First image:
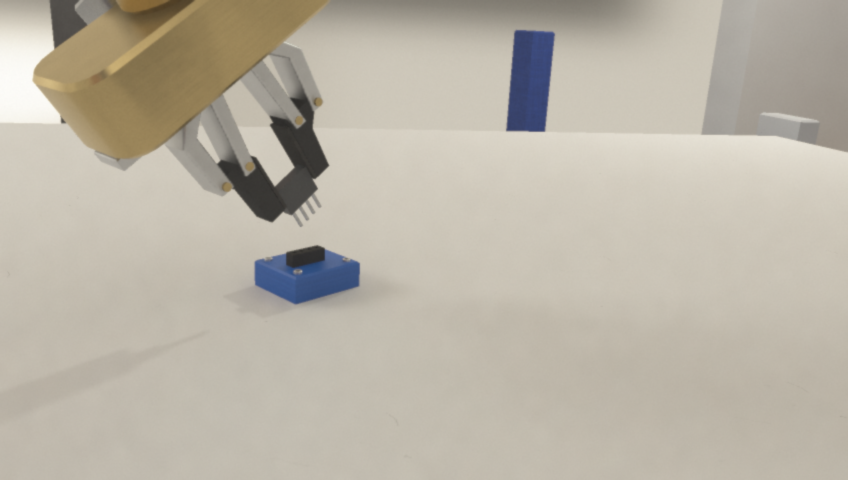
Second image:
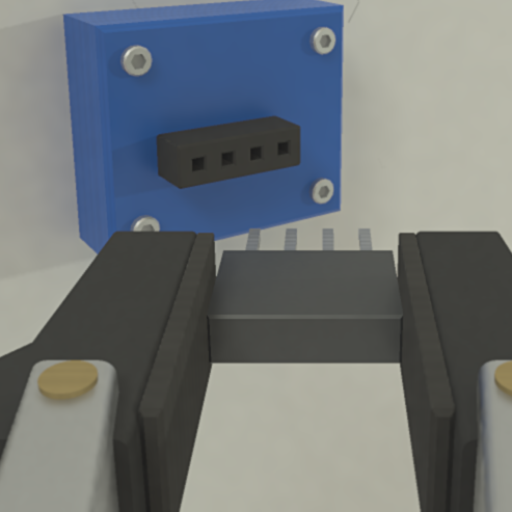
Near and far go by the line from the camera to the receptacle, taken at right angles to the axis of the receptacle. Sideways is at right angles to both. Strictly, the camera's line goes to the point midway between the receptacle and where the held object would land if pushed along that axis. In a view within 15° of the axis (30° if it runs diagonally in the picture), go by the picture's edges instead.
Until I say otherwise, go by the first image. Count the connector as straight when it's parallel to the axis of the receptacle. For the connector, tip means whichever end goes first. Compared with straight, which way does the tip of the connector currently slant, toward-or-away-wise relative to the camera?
Away from the camera
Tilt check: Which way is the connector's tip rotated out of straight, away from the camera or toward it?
The tip is rotated 25° away from the camera.
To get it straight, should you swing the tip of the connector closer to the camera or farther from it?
closer
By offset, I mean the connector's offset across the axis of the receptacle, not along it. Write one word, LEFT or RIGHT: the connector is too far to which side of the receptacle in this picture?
RIGHT
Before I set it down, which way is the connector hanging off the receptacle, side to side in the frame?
Right
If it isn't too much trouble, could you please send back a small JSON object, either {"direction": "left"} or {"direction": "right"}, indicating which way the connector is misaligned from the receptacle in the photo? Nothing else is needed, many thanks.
{"direction": "right"}
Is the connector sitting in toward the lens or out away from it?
in
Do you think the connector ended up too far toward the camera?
Yes
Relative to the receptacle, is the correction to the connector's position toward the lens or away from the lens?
Away from the lens
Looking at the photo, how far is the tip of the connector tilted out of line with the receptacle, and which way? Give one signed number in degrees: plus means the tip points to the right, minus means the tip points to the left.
25°
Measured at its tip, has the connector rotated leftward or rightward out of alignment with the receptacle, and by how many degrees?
Rightward, 25°
